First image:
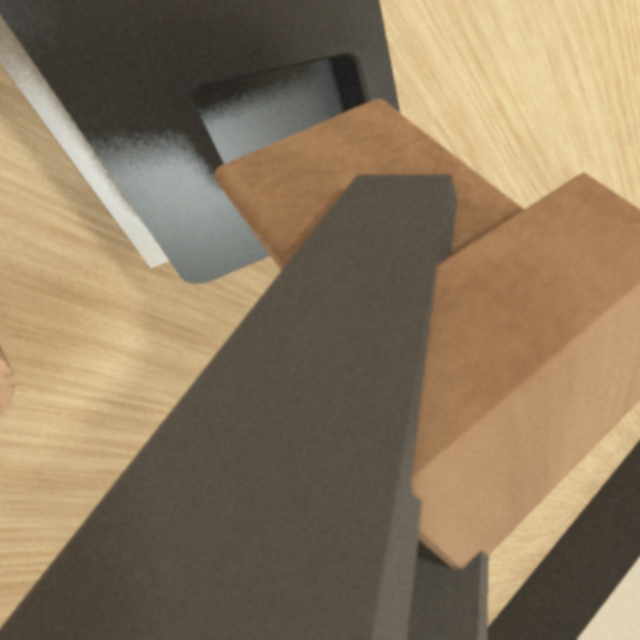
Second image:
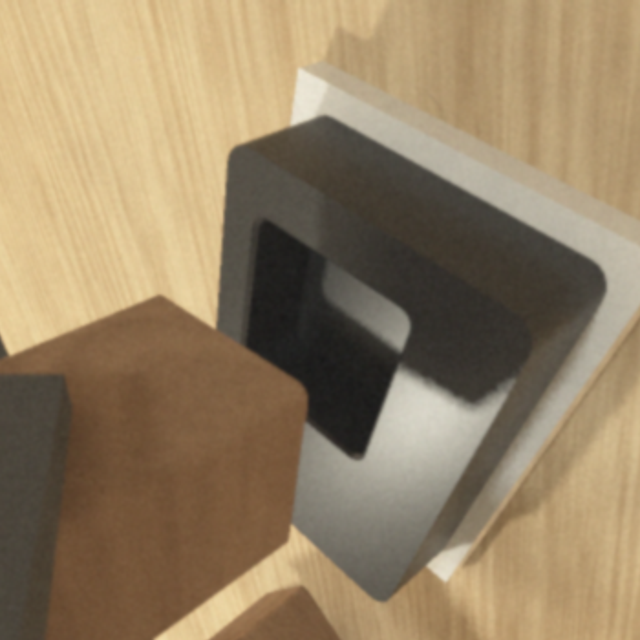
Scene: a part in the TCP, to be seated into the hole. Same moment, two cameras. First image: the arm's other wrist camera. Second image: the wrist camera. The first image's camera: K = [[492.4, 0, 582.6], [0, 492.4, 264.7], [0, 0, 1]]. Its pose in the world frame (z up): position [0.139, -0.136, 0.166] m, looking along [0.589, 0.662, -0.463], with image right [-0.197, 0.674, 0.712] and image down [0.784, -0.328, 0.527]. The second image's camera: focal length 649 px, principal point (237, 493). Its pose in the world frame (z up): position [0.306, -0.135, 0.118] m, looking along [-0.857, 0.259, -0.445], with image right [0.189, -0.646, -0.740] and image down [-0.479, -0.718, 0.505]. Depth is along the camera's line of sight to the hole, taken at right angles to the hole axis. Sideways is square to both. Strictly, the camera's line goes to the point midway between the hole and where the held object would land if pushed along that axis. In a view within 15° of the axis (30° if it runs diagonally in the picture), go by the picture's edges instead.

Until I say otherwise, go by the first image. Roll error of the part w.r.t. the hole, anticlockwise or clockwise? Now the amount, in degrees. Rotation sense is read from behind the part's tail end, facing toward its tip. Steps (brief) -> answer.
Across its tip, its midline runs from (256, 237) to (405, 161)
Matched to the hole, that would run from (252, 229) to (407, 169)
So it's rolled about 7° anticlockwise
Final answer: 7° anticlockwise
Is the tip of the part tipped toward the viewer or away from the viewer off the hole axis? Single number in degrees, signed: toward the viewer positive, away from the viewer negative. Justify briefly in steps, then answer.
If it were straight, the part would be seen about 38° from end-on
It's seen about 40° from end-on
Its tail end leans 40 - 38 = 2° away from the viewer, so its tip points toward the viewer
Final answer: +2
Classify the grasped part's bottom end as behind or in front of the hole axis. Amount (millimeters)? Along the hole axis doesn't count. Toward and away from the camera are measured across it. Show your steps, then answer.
The first image: tip at (336, 196), hole at (304, 141)
The second image: tip at (223, 423), hole at (310, 346)
Let g be the gap along the axis, d the offset away from the first image's camera, and s the offset downward in the first image
s ≈ 4.5 mm
In the first image it looks 13.2 mm out along the axis: 0.53 g + 0.85 d - 0.02 s = 13.2
In the second image it looks 20.9 mm out along the axis: 0.78 g - 0.31 d - 0.54 s = 20.9
Solving: g = 29.0 mm, d = -2.4 mm
Final answer: 2.4 mm in front
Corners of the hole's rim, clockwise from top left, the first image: (189, 91), (355, 54), (384, 176), (255, 226)
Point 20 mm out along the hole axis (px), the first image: (339, 173)
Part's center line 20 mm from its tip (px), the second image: (136, 472)
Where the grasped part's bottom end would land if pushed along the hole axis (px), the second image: (328, 360)
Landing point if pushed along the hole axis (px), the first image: (285, 147)
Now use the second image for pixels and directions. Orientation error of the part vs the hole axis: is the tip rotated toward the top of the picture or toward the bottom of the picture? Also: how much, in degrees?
2° down
